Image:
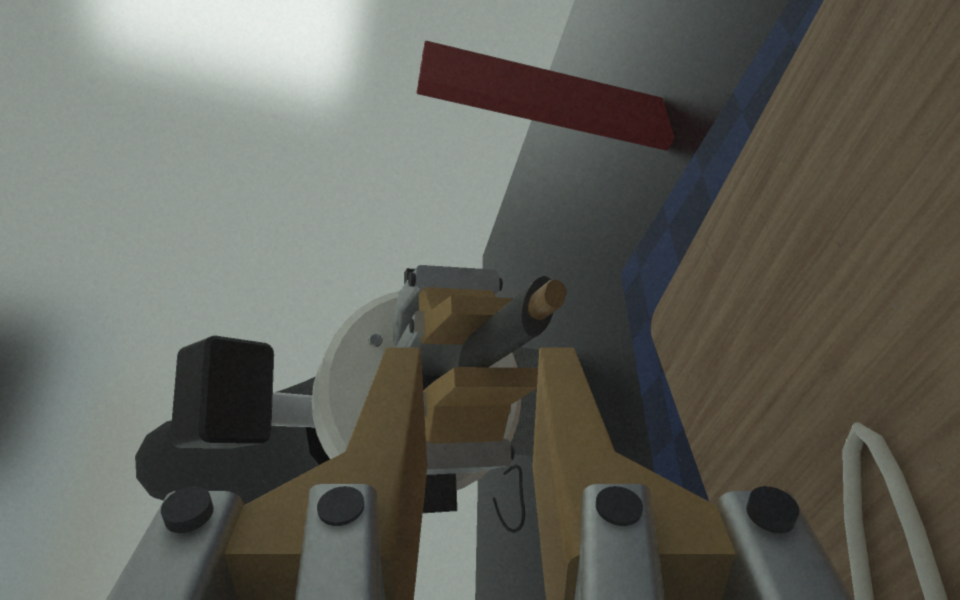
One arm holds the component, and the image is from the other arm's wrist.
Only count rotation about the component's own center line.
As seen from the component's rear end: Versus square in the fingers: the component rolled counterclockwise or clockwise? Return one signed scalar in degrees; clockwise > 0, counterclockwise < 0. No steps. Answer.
-22.1
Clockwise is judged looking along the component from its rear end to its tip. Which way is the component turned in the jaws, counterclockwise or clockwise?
counterclockwise
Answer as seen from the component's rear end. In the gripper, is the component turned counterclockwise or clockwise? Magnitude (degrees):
counterclockwise, 22.1°
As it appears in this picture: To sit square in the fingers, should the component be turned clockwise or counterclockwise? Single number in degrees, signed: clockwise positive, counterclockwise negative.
-22.1
